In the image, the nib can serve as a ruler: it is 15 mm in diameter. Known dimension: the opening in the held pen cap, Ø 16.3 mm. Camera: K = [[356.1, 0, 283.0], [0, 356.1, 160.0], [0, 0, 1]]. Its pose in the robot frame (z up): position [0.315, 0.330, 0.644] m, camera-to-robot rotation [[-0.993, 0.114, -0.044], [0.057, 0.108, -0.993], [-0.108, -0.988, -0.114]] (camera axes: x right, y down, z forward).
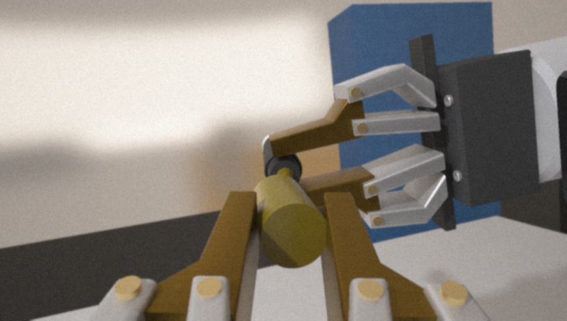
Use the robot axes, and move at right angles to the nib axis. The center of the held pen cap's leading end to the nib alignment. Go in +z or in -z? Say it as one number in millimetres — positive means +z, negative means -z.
0

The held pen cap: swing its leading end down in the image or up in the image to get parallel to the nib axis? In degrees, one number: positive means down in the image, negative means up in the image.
0

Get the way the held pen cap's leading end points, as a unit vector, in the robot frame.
[0.10, -0.99, 0.10]

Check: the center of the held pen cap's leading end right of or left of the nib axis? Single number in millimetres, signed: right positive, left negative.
-5

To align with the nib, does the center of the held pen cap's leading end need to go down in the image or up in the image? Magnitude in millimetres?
0 mm

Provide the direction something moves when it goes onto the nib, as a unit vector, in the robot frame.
[0.00, -1.00, 0.09]

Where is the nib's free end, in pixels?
(286, 180)

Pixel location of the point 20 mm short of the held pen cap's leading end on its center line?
(287, 220)

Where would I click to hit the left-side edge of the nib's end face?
(281, 180)

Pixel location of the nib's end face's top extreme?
(286, 175)

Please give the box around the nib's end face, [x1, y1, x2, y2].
[281, 175, 291, 185]

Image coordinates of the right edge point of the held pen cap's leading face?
(302, 198)

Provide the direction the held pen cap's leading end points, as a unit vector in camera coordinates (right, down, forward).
[-0.16, -0.20, 0.97]

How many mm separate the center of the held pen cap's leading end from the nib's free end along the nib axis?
25 mm

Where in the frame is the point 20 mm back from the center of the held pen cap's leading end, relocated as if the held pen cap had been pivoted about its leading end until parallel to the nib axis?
(280, 220)

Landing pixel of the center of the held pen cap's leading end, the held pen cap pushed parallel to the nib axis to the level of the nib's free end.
(274, 181)
